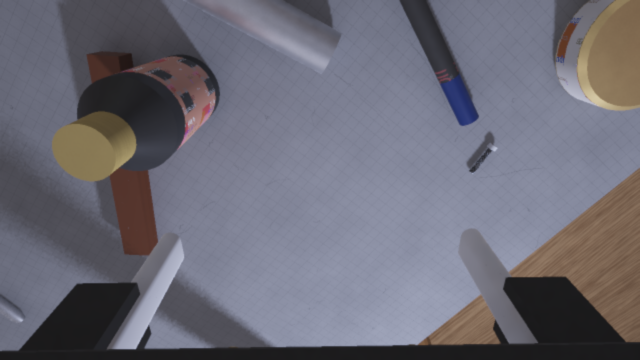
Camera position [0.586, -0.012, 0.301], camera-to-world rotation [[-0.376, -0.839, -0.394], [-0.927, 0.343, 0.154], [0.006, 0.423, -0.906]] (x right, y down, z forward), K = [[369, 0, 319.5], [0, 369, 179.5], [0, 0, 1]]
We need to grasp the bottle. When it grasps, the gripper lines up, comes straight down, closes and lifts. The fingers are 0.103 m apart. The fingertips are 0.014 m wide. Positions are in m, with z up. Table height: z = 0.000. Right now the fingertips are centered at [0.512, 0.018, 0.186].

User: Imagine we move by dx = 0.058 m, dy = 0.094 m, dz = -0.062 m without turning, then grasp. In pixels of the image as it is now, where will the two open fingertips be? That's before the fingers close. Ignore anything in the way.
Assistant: [2, 143] and [206, 141]

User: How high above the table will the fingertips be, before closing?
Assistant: 0.124 m

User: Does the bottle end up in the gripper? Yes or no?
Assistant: Yes

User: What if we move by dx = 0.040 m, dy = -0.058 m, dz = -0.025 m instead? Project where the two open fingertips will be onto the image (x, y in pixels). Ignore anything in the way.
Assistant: [286, 74] and [564, 70]

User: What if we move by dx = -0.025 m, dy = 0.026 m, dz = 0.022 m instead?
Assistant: [137, 357] and [424, 353]

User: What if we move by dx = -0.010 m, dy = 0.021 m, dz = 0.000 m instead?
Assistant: [151, 282] and [412, 278]

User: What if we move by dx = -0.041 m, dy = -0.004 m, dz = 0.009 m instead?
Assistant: [238, 336] and [499, 332]

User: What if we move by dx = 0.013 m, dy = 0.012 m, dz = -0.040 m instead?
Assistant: [175, 180] and [397, 177]

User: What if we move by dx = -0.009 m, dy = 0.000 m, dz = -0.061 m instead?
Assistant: [230, 192] and [422, 189]

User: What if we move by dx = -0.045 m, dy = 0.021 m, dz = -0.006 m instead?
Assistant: [199, 330] and [430, 327]
